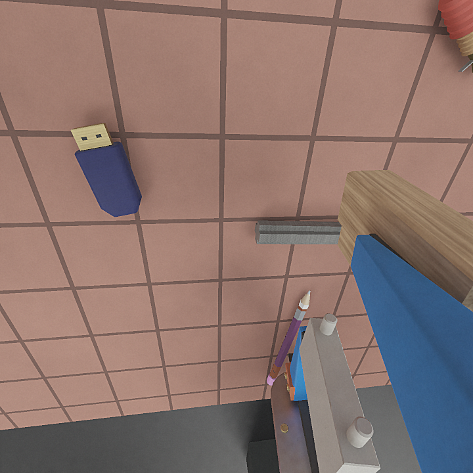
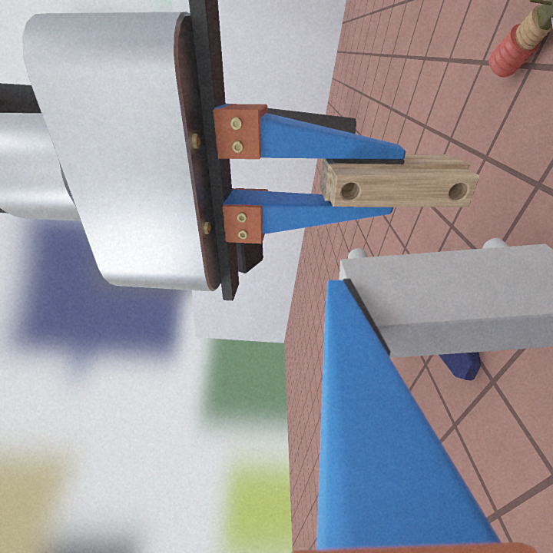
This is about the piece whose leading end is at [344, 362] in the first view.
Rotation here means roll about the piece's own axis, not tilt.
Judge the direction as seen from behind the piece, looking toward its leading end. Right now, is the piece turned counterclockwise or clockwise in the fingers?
counterclockwise
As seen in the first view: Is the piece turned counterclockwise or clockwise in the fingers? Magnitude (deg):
4° clockwise
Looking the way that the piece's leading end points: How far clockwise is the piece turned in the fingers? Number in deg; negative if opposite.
-4
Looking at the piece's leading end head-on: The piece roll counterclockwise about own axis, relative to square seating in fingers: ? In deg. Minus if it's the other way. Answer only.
-4
